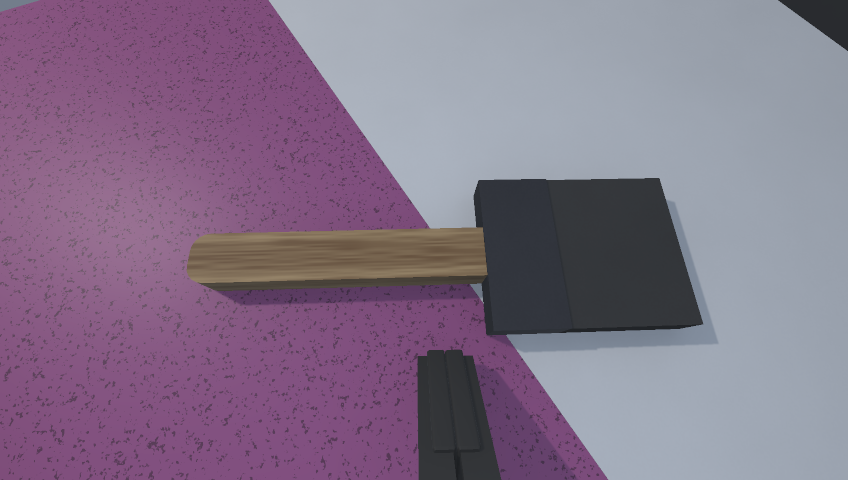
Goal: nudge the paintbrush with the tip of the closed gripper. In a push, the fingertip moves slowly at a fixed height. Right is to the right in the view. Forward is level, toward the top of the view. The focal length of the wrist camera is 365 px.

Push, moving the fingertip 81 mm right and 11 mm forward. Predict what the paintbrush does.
It slides along with almost no turn.

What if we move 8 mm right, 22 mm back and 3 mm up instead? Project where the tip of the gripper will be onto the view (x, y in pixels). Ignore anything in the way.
(472, 440)

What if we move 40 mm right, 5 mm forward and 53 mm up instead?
(656, 332)
